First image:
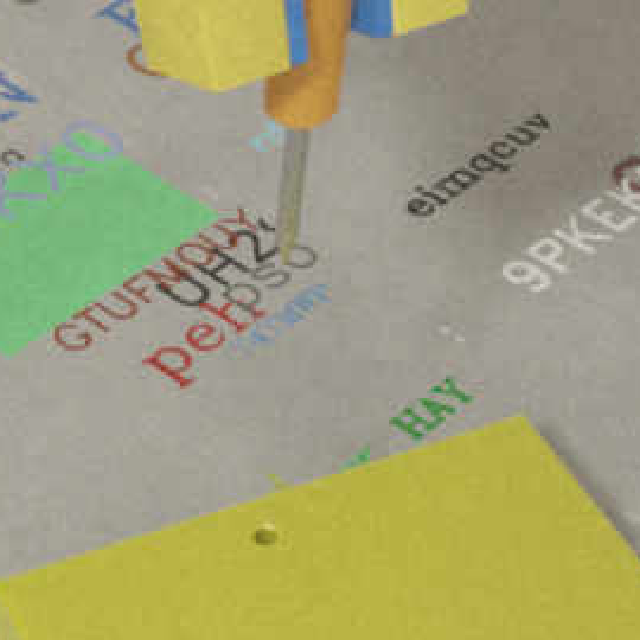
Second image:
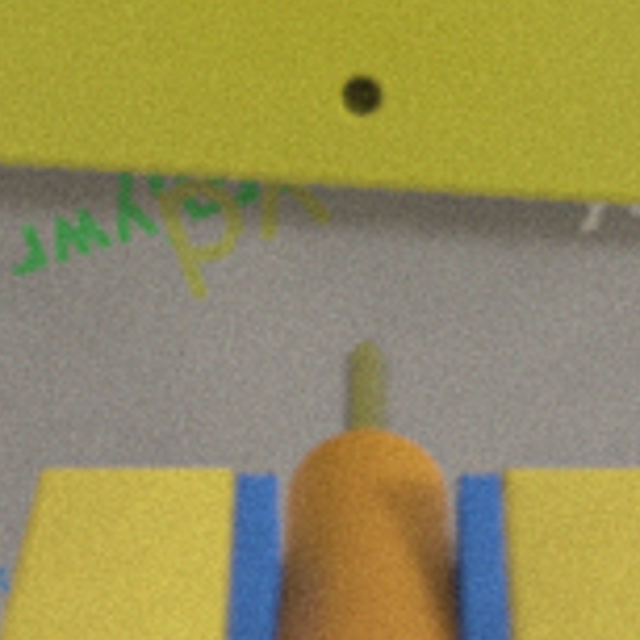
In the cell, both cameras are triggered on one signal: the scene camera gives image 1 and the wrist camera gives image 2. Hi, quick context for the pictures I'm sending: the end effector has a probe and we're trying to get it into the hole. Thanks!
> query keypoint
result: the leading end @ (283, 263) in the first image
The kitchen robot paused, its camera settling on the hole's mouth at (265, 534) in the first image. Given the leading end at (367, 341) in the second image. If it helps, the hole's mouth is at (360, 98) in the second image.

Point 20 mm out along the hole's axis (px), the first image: (275, 439)
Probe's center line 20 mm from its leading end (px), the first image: (297, 131)
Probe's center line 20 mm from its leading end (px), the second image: (367, 473)
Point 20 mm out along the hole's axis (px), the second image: (363, 169)
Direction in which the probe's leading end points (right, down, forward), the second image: [0.00, -0.46, 0.89]
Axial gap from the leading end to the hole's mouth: 49.5 mm
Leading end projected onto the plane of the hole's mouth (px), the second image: (360, 125)
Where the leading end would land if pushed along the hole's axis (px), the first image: (258, 524)
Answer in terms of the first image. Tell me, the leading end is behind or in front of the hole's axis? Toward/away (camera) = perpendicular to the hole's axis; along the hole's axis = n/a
Behind
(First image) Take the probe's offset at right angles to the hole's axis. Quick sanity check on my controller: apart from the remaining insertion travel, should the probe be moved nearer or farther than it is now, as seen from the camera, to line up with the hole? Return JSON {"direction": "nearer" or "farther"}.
{"direction": "nearer"}
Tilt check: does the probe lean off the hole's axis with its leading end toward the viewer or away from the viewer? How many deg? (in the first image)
0°
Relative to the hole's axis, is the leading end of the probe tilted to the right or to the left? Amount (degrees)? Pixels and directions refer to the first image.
1° left
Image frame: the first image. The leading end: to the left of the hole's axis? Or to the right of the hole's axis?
Left
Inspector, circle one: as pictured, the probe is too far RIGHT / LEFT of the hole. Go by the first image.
Left
